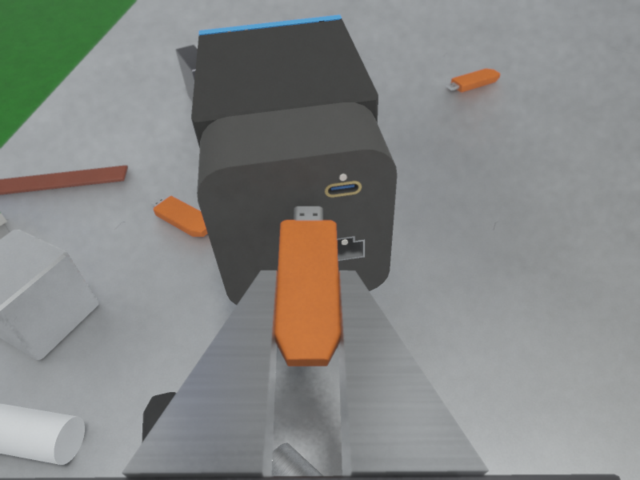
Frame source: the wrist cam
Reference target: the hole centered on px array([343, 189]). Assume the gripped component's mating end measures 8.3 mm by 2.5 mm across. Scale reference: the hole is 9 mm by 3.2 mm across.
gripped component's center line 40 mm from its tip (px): (307, 336)
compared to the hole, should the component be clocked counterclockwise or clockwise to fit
counterclockwise
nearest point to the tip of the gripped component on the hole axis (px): (344, 194)
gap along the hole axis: 2.3 mm
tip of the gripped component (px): (308, 208)
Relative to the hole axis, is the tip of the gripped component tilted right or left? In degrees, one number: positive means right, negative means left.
9
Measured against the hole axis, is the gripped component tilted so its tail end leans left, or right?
left
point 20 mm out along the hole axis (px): (357, 238)
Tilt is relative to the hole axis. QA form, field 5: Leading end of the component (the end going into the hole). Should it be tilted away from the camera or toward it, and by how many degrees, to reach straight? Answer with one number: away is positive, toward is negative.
5°
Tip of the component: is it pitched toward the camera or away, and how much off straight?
Toward, 5°
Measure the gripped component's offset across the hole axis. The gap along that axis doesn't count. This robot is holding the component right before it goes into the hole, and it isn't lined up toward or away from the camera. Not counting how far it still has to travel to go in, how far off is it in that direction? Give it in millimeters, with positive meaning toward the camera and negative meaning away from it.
-2.1 mm
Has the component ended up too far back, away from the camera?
Yes
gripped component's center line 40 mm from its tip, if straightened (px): (331, 324)
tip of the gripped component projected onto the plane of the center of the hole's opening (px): (307, 203)
